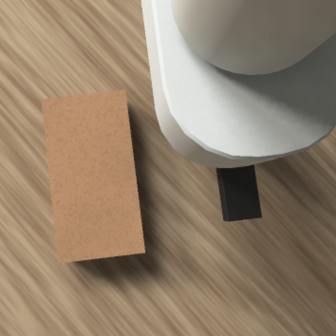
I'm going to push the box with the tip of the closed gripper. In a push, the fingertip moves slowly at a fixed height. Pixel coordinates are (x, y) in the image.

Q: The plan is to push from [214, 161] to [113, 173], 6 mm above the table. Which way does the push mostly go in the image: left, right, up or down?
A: left

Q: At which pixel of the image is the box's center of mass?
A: [94, 175]

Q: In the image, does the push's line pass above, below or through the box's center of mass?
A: Through it

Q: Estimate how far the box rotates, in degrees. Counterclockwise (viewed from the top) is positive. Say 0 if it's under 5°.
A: 0
